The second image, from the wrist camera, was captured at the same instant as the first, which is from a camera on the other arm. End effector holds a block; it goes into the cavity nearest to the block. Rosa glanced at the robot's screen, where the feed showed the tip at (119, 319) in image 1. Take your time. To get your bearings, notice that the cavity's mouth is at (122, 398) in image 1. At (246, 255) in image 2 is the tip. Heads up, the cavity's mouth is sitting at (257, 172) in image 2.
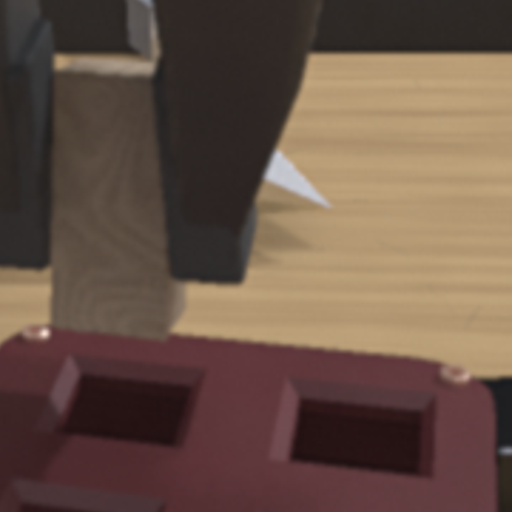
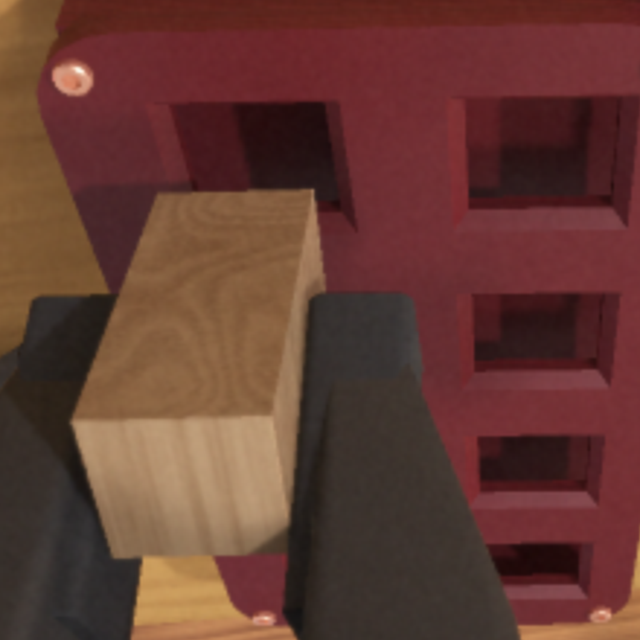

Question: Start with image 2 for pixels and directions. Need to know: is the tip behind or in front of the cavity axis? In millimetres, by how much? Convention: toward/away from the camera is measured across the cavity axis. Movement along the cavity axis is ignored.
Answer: 0.3 mm behind
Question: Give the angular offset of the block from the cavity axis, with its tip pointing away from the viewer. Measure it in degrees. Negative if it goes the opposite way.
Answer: +14
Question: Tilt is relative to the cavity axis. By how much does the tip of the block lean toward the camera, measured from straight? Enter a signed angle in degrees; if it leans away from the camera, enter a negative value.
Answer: -14°
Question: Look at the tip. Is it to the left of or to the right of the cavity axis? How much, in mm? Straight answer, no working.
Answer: 0.3 mm right
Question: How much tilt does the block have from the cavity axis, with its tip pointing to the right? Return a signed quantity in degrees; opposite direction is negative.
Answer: +3
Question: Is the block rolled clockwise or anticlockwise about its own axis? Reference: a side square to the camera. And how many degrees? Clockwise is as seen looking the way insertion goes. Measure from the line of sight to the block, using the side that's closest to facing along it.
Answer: 19° anticlockwise
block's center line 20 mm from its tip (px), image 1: (121, 185)
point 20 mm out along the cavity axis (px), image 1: (116, 276)
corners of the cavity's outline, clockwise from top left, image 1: (78, 361), (192, 373), (171, 439), (50, 424)
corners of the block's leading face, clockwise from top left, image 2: (157, 192), (313, 188), (328, 313), (184, 317)
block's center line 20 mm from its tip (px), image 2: (218, 366)
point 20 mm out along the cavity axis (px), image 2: (237, 298)
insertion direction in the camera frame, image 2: [0.00, -0.77, 0.63]
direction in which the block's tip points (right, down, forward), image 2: [-0.01, -0.60, 0.80]
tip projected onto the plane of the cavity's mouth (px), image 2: (259, 174)
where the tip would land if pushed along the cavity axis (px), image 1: (123, 399)
